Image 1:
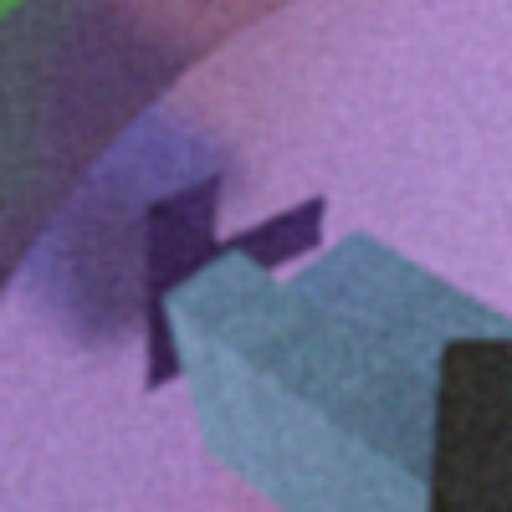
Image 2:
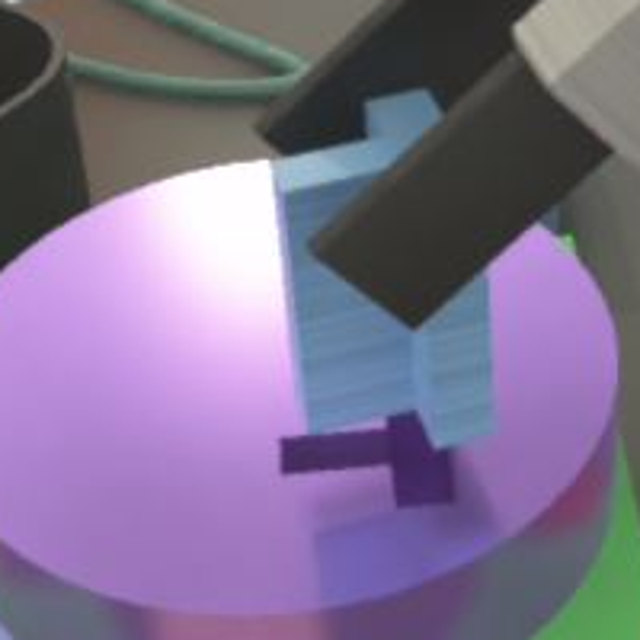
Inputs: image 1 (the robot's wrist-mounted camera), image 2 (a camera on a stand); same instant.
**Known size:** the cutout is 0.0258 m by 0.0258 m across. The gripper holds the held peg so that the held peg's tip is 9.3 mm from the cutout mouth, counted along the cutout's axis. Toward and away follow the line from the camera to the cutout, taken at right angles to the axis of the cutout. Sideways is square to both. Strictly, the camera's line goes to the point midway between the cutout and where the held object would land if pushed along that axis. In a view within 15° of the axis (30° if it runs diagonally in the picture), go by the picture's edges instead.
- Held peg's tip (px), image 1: (277, 313)
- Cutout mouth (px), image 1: (238, 260)
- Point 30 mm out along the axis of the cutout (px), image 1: (450, 400)
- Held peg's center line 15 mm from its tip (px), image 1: (384, 386)
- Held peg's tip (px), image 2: (384, 399)
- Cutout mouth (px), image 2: (367, 448)
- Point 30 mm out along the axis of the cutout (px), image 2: (353, 290)
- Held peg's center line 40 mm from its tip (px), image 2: (367, 177)
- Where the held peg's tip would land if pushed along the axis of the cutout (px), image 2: (388, 446)
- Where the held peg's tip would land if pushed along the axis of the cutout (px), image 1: (216, 270)

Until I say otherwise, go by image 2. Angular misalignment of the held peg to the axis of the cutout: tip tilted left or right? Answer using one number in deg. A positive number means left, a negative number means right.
0.0

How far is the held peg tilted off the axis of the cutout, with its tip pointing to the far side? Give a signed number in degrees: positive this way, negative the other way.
0.0

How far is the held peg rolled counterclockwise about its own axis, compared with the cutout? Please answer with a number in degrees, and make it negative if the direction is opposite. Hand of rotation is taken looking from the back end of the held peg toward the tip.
12.6

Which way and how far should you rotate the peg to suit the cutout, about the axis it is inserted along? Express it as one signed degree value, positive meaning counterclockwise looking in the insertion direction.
-12.6°

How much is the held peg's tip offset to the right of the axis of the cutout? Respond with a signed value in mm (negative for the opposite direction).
3
